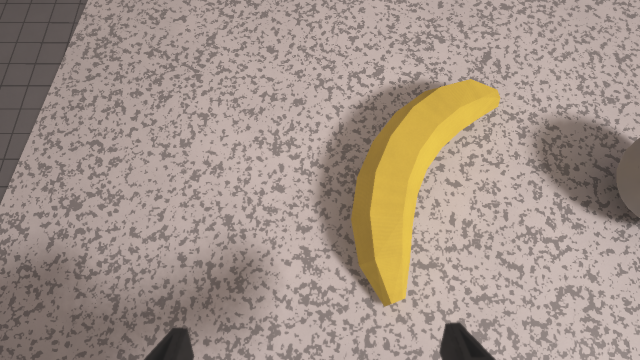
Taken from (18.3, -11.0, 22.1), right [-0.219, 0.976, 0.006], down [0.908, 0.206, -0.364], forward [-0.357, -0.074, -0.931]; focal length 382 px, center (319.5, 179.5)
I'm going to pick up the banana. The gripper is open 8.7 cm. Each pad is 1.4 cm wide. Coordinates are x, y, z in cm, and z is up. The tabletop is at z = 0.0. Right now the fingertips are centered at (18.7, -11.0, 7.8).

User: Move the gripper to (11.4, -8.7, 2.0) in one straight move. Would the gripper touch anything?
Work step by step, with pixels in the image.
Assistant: Path of the gripper's tip: (317, 339) to (385, 208)
Height above the table: 7.8 cm to 2.0 cm
Nothing is in the way.
Answer: No
